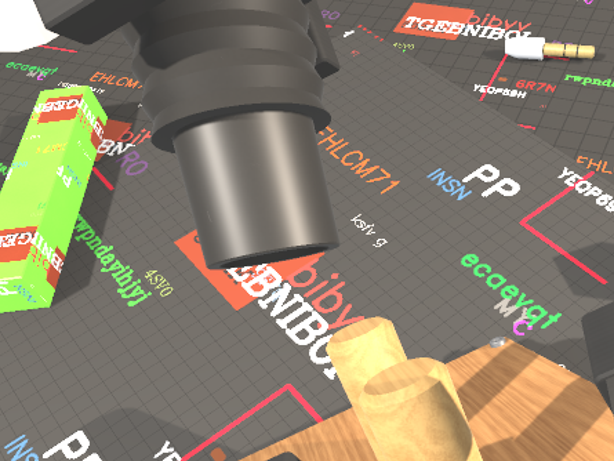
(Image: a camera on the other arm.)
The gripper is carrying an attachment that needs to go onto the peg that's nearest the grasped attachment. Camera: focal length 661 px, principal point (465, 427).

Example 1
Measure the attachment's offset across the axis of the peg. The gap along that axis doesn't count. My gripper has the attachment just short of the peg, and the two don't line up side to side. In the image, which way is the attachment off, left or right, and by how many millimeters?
Left, 14 mm
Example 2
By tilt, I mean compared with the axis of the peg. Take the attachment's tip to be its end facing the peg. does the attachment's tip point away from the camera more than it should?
no
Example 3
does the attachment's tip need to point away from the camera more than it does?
yes
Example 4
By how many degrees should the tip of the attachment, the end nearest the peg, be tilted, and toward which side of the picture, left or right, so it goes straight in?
11.4° to the right
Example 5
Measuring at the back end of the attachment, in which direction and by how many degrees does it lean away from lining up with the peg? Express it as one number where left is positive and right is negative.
-11.4°
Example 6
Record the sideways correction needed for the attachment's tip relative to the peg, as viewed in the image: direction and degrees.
Right, 11.4°
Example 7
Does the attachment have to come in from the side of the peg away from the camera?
Yes
